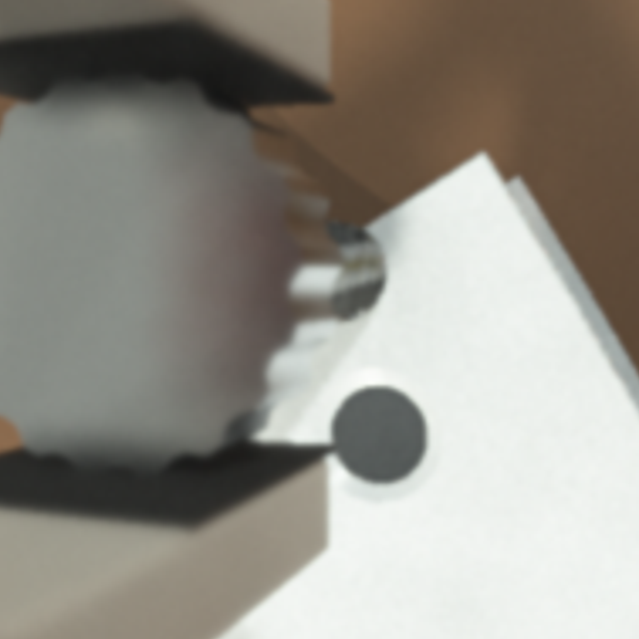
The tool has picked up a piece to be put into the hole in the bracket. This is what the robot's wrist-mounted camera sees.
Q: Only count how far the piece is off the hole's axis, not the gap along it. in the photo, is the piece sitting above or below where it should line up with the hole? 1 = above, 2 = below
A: 1

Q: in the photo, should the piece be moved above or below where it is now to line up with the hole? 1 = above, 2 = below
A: 2

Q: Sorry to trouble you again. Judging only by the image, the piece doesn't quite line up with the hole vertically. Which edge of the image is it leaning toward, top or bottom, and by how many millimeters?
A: Top, 20.1 mm
